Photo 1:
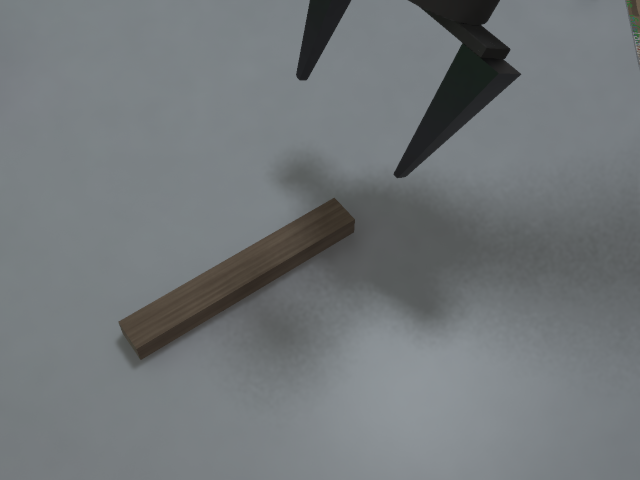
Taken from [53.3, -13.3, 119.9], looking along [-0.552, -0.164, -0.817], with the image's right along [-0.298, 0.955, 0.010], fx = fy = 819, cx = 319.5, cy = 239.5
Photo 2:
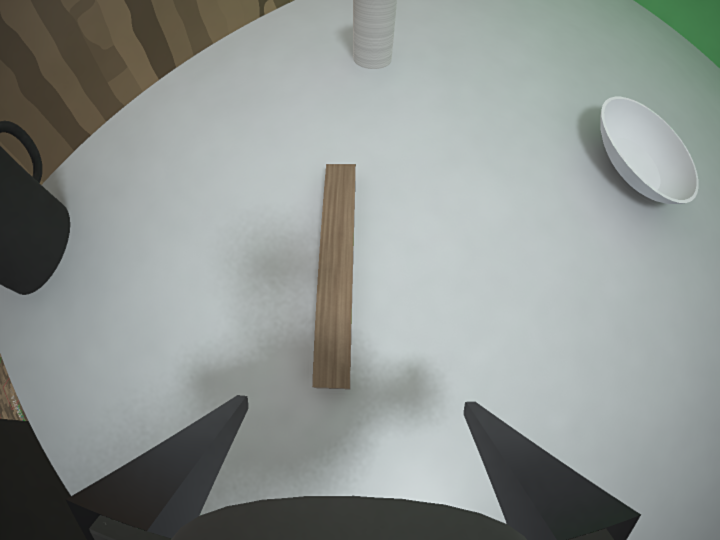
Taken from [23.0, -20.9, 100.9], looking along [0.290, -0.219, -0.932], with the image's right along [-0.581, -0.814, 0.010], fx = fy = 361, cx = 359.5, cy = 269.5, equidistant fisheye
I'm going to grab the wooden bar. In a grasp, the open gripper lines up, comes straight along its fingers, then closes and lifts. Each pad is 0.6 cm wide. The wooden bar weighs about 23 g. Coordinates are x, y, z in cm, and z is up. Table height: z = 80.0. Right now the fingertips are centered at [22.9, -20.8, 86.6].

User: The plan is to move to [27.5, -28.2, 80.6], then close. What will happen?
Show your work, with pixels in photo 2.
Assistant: Open fingertips: [340, 268] and [478, 271]
Their height above the table: 0.6 cm
Way in: a finger hits the wooden bar at [334, 274].
Answer: A finger hits the wooden bar on the way in.
